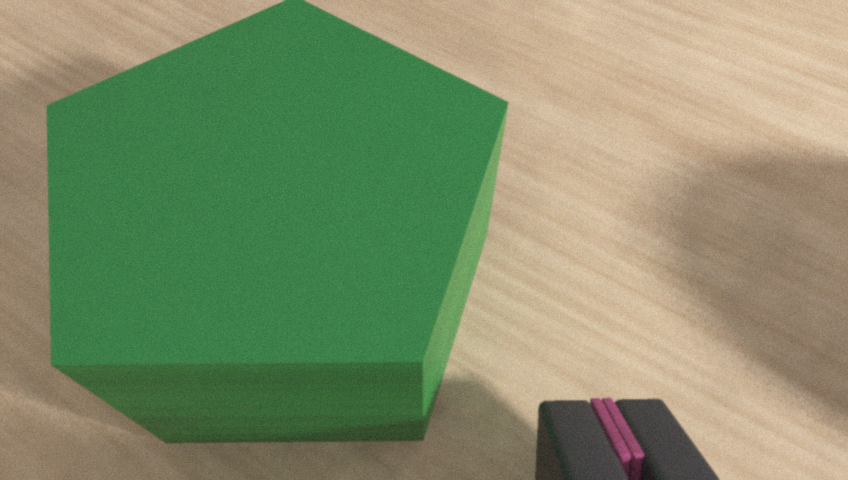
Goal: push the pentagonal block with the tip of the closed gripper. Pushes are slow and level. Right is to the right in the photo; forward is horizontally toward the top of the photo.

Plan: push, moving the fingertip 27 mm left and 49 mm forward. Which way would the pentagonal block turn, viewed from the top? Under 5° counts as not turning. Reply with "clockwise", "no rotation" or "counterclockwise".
counterclockwise
